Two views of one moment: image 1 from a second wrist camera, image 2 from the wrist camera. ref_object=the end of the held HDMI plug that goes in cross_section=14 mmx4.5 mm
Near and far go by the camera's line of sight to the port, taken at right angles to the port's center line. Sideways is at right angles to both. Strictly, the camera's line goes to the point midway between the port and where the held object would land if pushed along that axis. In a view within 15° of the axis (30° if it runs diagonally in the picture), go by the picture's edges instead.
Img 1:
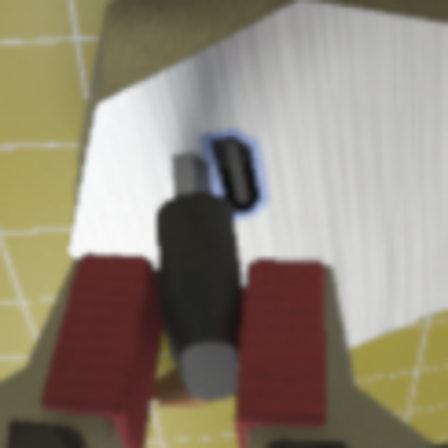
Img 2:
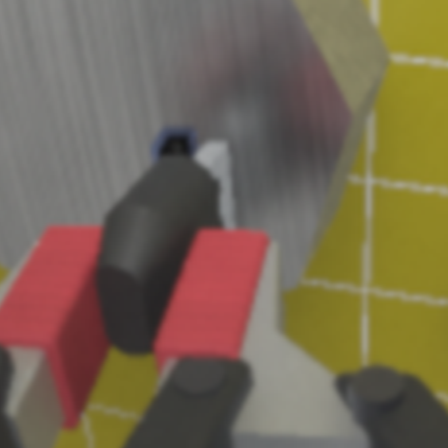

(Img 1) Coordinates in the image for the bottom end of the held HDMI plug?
x=194, y=191
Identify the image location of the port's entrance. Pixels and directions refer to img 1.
x=238, y=176
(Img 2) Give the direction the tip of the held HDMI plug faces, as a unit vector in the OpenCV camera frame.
[0.21, -0.49, 0.85]
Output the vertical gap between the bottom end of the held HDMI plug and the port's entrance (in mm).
1.3 mm
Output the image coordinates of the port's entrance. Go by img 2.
x=181, y=184
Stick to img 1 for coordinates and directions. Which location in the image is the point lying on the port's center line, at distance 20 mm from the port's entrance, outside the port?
x=256, y=301
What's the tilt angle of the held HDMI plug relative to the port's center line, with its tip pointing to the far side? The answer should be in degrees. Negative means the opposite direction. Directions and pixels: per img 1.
0
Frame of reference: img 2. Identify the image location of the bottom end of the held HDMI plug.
x=216, y=190
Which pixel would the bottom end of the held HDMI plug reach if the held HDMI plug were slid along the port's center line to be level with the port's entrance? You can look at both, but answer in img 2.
x=220, y=185
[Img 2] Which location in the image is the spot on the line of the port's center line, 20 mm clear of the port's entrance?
x=113, y=263
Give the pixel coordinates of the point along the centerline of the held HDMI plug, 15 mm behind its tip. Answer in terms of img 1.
x=202, y=283
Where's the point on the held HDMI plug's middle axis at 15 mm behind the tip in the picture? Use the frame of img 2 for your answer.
x=169, y=250
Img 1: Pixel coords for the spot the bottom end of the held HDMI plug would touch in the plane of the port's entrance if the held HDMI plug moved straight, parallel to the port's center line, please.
x=193, y=183
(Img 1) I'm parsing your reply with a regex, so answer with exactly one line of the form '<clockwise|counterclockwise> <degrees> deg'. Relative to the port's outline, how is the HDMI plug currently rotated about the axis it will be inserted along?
clockwise 5 deg
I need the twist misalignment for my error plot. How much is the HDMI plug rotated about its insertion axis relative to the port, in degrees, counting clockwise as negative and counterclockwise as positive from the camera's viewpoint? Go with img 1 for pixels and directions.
-5°
